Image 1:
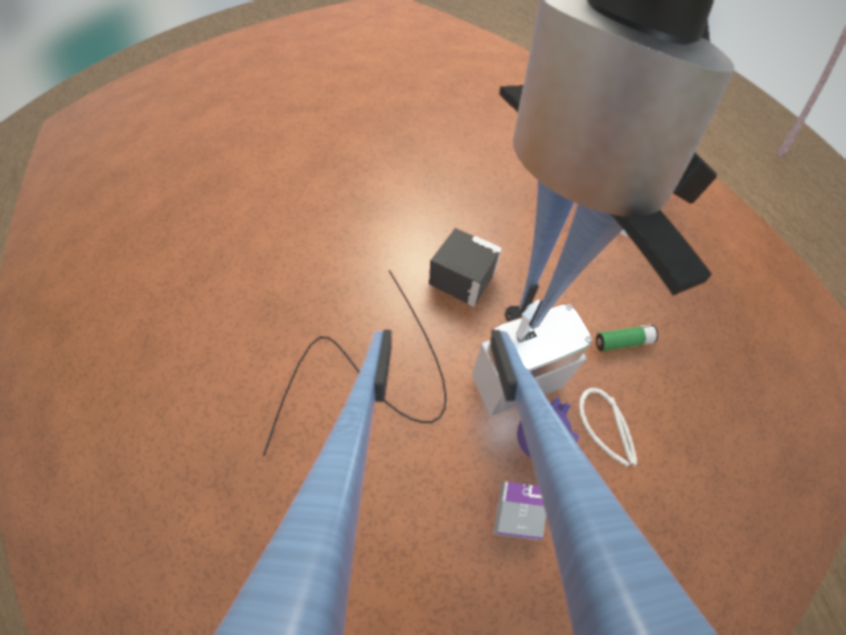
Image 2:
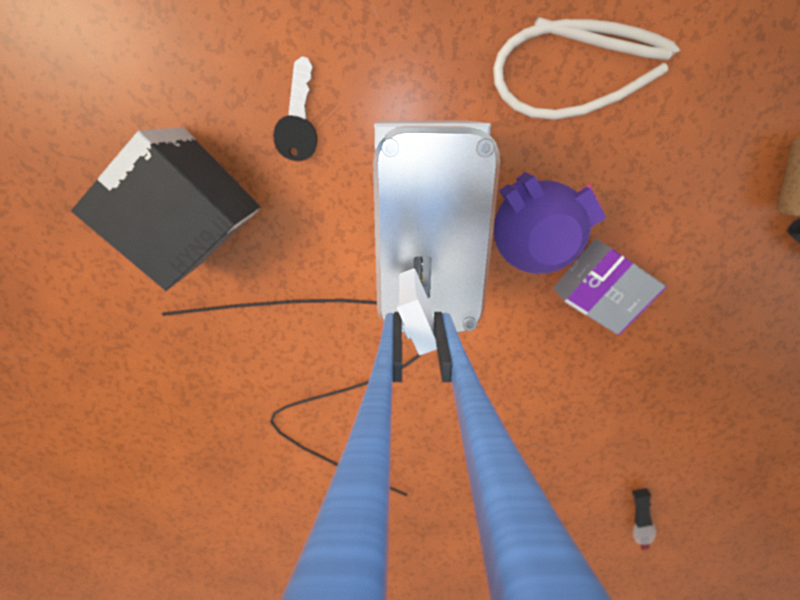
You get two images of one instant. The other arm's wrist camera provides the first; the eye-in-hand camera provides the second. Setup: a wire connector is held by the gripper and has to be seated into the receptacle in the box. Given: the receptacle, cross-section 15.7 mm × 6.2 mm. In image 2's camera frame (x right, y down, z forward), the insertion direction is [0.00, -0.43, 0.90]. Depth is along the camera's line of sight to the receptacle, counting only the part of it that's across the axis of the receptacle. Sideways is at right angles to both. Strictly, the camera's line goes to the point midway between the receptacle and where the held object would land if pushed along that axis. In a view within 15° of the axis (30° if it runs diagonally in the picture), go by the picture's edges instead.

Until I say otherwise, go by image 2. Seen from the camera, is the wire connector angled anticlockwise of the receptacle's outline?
Yes
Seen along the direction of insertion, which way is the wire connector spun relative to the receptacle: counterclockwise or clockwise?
It's spun counterclockwise.
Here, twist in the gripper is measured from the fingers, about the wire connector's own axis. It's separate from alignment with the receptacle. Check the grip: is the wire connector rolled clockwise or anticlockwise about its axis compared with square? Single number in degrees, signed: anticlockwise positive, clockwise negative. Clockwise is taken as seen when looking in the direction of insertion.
22.8
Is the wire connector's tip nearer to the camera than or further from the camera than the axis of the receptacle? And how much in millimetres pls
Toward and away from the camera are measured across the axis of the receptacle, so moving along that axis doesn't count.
Further, 2 mm
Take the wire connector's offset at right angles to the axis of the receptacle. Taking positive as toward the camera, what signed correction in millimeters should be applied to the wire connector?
+2 mm
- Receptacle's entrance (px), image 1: [526, 336]
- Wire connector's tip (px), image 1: [524, 330]
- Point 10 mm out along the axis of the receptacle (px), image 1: [530, 329]
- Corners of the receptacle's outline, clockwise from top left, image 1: [515, 336], [534, 329], [538, 337], [519, 343]
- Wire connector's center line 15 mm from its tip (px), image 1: [529, 318]
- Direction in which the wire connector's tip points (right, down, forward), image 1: [-0.03, 0.53, 0.85]
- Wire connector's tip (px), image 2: [415, 290]
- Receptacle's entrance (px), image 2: [422, 277]
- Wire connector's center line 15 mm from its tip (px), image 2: [417, 310]
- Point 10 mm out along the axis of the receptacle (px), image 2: [423, 289]
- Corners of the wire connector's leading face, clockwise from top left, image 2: [399, 273], [414, 267], [430, 305], [416, 311]
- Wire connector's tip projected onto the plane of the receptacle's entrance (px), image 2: [414, 283]
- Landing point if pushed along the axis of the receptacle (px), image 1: [522, 334]
